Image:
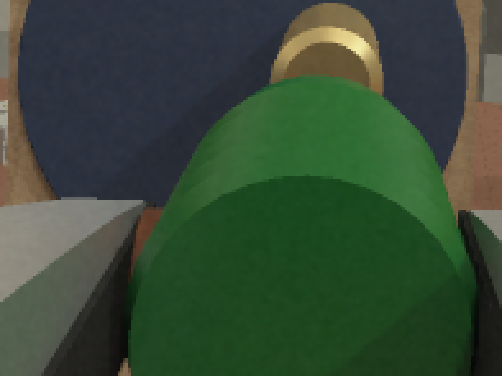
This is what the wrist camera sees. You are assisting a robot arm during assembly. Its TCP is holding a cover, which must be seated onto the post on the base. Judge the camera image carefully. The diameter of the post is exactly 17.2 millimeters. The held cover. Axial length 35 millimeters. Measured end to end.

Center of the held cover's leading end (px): (315, 184)
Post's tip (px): (326, 85)
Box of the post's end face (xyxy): [283, 42, 370, 128]
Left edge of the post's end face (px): (282, 85)
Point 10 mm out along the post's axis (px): (325, 100)
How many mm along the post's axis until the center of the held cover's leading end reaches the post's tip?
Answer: Can't tell exactly from nearly end-on: probably 45 to 61 mm. A look from the side would help.
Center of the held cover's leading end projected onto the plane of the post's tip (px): (326, 85)
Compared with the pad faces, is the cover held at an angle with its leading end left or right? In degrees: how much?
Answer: 0°
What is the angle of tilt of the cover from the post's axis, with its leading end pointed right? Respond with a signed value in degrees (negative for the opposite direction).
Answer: 0
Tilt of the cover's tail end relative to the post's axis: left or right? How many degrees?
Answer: 0°
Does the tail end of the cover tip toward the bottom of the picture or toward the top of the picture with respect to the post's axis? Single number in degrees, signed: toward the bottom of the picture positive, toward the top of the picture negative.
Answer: 0
